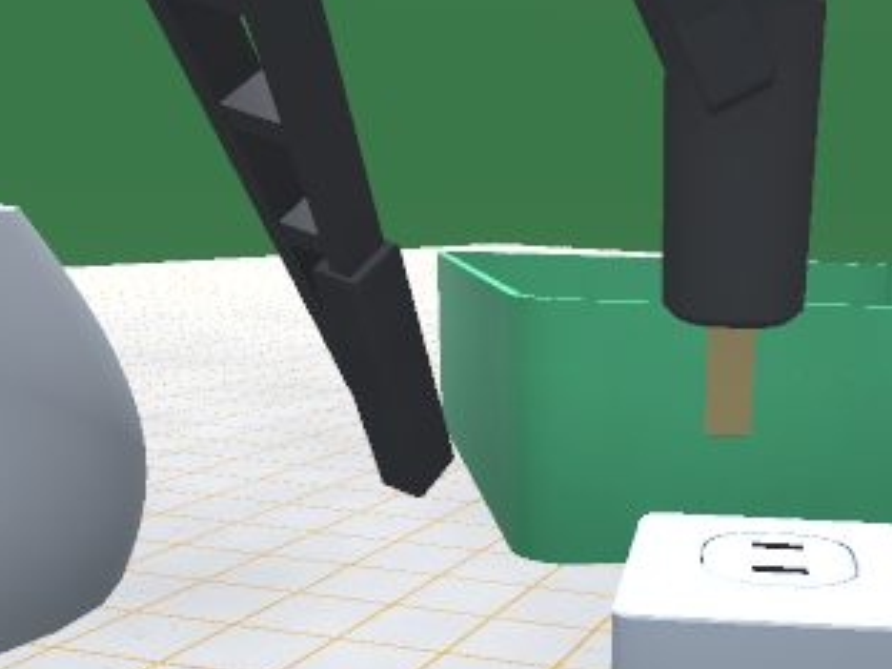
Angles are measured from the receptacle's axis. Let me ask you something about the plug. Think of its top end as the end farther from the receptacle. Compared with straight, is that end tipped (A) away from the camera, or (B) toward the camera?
B
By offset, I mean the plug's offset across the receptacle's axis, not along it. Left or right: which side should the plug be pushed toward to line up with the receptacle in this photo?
right
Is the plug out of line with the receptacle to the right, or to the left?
left
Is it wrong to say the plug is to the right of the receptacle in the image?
Yes
